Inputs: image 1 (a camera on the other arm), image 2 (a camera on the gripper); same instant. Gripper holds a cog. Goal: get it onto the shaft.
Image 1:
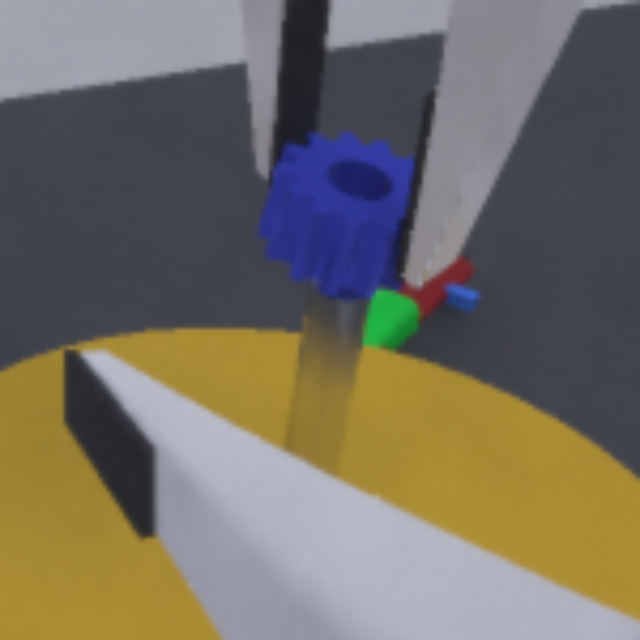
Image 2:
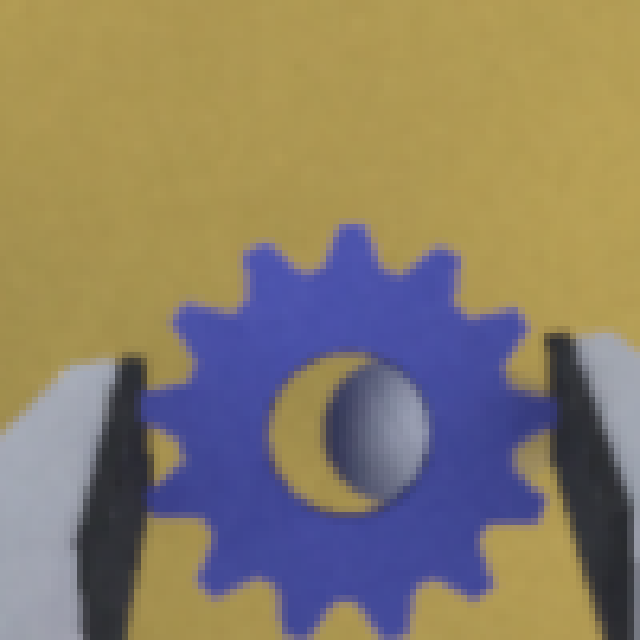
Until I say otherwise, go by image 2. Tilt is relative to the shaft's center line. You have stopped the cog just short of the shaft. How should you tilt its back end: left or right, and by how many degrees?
Left, 10°
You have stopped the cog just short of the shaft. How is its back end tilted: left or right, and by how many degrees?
Right, 10°
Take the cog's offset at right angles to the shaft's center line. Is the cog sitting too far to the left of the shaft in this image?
Yes
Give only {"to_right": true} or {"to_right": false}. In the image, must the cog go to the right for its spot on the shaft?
{"to_right": true}
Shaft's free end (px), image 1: (341, 283)
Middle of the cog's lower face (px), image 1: (336, 246)
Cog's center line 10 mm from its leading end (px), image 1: (353, 197)
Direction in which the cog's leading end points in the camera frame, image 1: [-0.11, 0.75, 0.65]
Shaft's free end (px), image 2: (395, 430)
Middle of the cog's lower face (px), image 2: (348, 432)
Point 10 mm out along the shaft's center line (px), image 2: (370, 431)
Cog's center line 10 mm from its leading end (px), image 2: (348, 433)
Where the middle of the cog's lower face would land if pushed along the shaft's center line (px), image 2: (364, 432)
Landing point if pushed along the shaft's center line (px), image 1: (331, 278)
